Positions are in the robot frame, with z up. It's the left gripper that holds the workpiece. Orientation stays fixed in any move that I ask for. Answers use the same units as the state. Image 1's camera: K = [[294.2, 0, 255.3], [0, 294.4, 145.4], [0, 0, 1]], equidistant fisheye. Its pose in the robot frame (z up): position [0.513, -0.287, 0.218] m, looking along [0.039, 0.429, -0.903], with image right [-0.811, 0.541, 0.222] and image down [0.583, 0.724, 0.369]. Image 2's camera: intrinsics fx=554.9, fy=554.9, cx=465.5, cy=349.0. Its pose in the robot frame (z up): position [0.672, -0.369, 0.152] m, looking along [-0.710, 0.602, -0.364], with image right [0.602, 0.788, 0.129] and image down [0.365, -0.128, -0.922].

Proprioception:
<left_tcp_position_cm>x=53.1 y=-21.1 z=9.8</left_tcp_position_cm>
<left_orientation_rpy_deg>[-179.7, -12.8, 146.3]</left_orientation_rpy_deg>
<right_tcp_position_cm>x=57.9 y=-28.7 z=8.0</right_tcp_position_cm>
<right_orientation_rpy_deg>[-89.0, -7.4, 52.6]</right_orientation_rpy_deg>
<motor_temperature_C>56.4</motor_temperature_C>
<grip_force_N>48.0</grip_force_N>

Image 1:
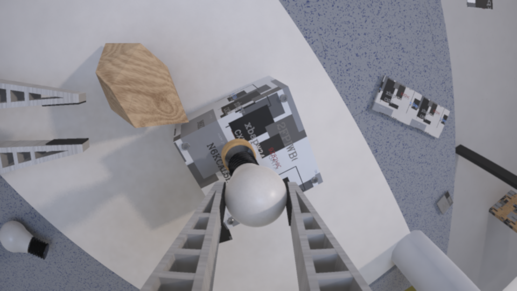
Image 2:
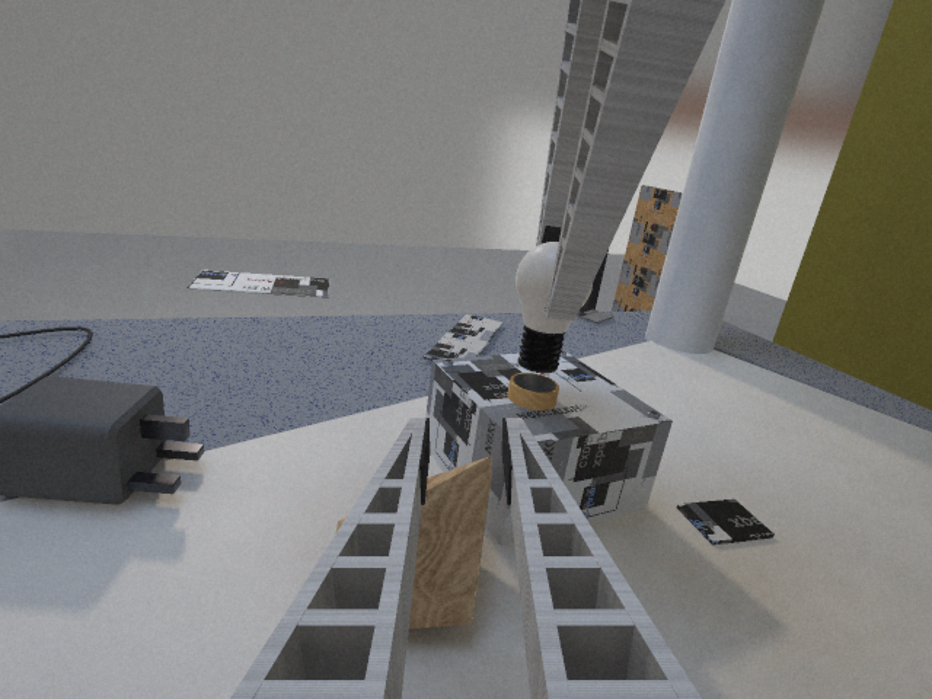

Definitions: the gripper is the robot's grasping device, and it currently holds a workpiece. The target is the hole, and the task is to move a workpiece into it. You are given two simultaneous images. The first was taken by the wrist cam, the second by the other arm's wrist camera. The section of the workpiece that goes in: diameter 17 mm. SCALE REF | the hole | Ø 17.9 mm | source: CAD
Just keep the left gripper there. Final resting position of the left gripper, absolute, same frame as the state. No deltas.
x=53.1 y=-21.1 z=9.8

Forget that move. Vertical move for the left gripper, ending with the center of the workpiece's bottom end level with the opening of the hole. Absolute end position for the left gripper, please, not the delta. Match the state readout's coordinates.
x=53.1 y=-21.1 z=9.0
